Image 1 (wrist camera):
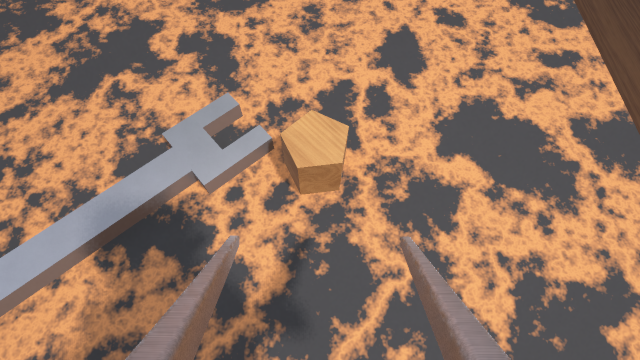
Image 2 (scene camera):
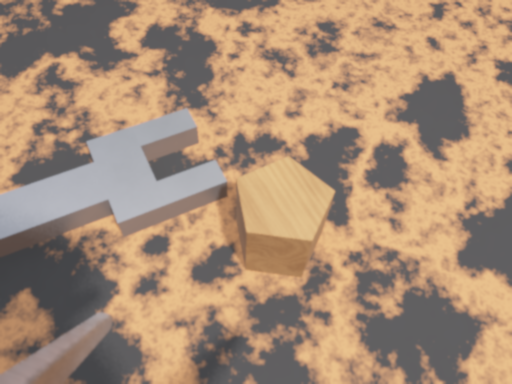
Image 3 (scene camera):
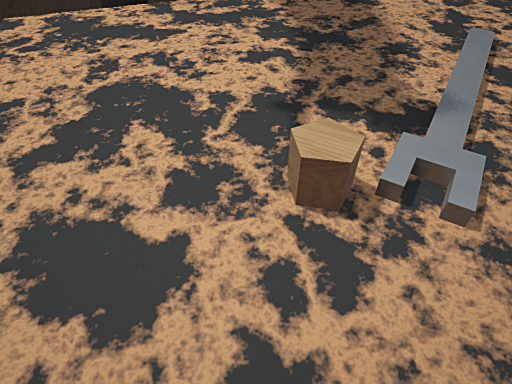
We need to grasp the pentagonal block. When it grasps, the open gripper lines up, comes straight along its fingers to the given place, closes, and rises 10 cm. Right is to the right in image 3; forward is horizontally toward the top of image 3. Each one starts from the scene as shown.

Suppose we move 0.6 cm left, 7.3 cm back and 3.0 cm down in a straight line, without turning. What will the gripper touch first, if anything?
Nothing

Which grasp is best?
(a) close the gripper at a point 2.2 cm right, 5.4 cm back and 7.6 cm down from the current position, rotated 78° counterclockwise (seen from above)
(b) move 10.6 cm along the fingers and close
(b)

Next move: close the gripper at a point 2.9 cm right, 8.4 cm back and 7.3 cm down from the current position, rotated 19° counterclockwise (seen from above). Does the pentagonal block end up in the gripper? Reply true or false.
true
